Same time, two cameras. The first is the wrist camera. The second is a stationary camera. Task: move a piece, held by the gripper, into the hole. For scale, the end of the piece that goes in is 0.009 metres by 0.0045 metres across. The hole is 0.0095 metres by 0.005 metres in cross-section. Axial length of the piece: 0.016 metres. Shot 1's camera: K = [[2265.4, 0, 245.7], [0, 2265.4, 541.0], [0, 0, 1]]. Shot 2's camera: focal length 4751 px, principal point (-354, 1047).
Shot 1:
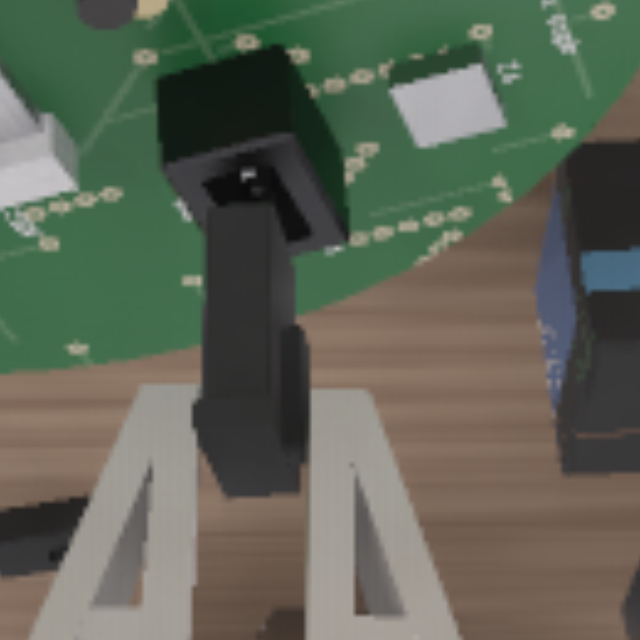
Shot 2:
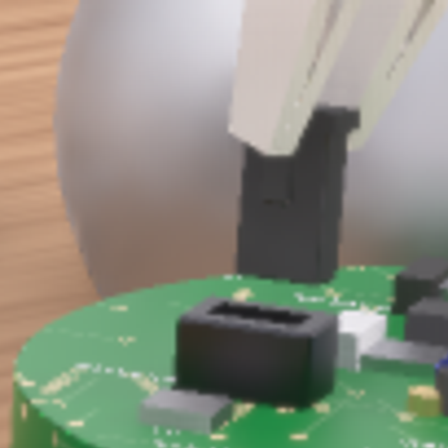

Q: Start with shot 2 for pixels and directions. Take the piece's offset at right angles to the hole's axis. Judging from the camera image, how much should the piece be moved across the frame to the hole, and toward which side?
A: 2.2 mm toward the left

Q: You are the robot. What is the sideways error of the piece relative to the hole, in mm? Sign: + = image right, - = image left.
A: +2.2 mm

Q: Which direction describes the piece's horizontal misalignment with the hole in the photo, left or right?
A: Right

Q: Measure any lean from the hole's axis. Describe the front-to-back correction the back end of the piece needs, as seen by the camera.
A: Leaning toward the camera

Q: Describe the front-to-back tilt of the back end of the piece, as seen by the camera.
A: Leaning away from the camera

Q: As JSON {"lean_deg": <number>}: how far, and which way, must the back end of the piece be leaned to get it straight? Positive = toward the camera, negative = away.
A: {"lean_deg": 6}

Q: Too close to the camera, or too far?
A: Too close.

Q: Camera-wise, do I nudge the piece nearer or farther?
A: farther
